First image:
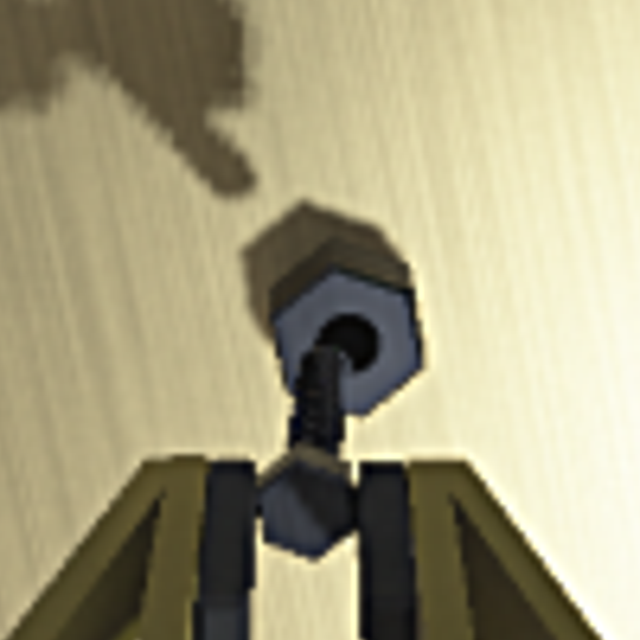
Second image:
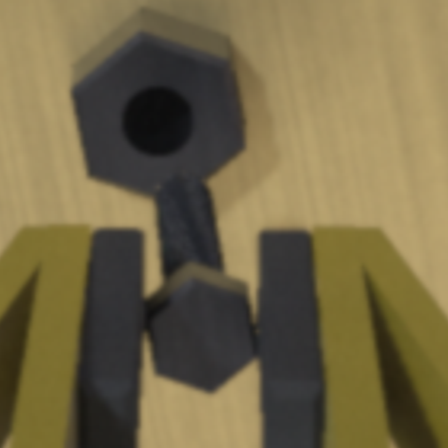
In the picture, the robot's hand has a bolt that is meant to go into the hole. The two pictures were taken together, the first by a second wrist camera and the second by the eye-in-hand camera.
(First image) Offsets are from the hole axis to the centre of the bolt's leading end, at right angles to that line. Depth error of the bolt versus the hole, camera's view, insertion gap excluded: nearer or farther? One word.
nearer
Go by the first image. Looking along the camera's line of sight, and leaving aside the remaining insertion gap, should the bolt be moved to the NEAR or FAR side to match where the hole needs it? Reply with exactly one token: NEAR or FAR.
FAR
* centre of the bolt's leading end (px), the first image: (324, 369)
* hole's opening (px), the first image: (348, 344)
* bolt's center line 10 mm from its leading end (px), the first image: (315, 439)
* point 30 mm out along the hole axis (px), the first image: (356, 565)
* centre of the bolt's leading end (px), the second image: (183, 199)
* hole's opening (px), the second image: (157, 121)
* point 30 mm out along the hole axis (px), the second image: (145, 323)
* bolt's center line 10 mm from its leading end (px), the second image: (192, 266)
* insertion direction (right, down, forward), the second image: [-0.01, -0.14, 0.99]
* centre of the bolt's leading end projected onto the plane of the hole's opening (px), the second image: (184, 150)
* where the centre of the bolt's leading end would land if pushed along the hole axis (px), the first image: (323, 318)
